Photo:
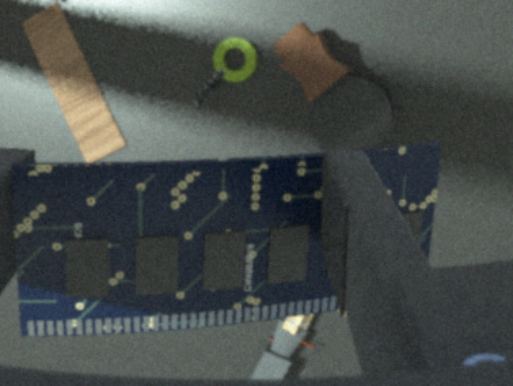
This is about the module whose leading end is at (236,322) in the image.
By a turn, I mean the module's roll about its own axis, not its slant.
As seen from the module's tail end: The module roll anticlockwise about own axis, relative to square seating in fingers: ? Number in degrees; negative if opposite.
+17
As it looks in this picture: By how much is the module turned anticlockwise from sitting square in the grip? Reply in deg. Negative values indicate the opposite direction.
+17
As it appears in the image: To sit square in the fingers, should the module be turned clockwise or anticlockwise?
Clockwise
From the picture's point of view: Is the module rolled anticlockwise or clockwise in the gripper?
Anticlockwise
